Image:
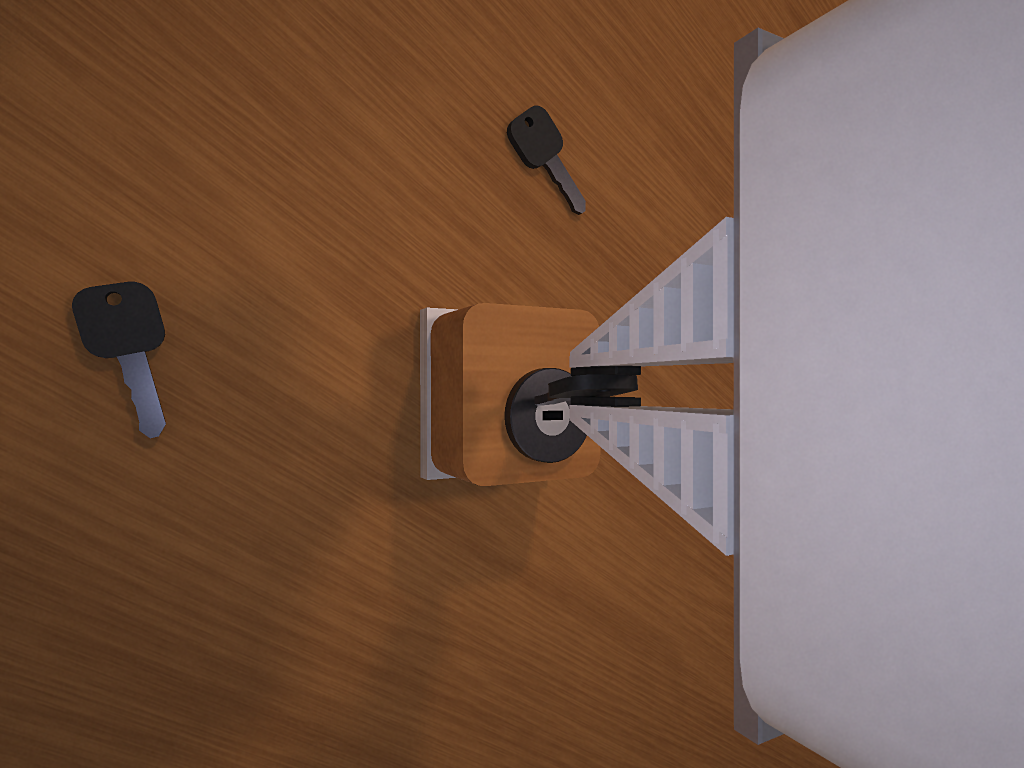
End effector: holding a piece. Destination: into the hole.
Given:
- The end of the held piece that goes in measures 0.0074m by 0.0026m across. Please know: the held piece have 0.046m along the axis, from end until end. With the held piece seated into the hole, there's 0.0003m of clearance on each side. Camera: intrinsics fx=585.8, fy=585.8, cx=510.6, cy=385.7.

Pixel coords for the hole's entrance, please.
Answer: [552, 415]

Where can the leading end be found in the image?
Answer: [540, 401]

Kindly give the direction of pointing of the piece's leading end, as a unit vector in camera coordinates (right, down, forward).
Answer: [-0.35, 0.13, 0.93]

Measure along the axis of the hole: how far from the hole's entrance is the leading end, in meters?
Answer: 0.0015 m

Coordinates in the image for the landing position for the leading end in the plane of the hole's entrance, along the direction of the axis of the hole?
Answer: [537, 401]

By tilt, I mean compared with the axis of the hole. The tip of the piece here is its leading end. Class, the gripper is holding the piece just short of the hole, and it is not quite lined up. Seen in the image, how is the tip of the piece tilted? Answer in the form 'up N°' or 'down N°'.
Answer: down 7°

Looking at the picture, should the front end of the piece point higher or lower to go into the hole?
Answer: higher

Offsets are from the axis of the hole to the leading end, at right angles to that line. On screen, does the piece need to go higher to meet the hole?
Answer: No

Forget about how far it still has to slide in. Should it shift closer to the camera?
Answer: No

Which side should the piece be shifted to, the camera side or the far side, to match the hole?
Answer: The far side, 6.1 mm.

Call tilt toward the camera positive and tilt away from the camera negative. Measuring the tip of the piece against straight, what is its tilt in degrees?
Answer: -8°

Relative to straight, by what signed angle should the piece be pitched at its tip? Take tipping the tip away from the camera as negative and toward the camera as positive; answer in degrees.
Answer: +8°
